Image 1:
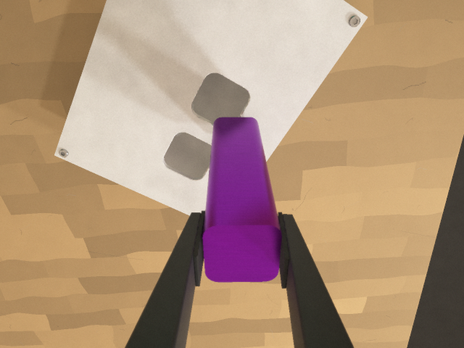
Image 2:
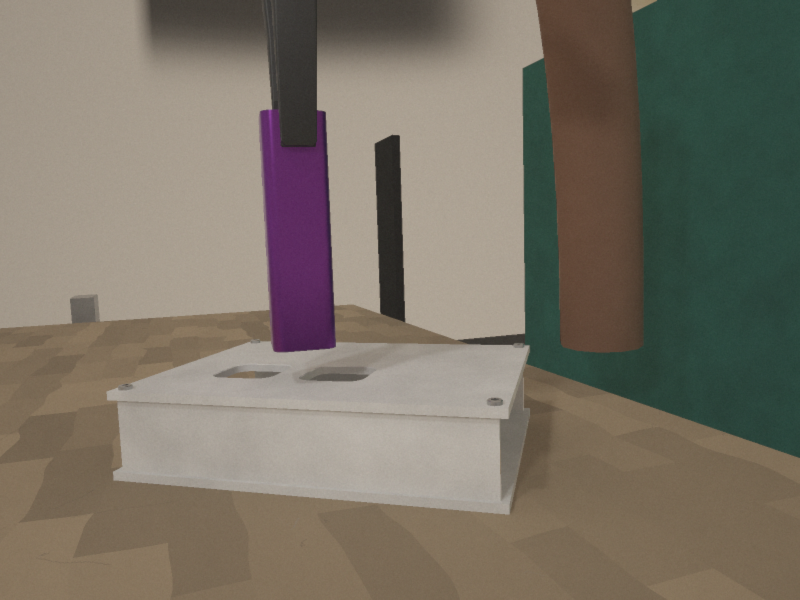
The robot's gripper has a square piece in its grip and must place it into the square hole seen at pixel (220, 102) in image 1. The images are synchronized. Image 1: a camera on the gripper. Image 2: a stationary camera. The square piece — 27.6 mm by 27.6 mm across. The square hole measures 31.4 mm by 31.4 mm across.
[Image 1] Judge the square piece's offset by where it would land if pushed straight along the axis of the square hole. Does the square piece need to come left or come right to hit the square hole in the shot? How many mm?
Left, 11.1 mm

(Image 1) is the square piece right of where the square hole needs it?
yes

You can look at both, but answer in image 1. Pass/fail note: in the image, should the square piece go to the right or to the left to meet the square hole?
To the left

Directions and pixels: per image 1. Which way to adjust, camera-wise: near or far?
Near.

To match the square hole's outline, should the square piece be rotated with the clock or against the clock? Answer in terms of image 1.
with

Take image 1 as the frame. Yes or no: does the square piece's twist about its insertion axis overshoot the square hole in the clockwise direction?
No

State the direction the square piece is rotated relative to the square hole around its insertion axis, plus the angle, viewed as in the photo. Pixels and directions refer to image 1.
counterclockwise, 29.7°
